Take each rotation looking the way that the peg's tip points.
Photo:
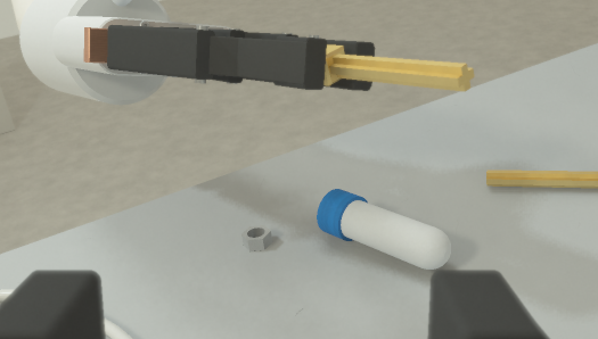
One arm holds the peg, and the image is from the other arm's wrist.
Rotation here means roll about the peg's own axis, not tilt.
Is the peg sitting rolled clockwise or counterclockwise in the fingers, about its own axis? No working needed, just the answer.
clockwise
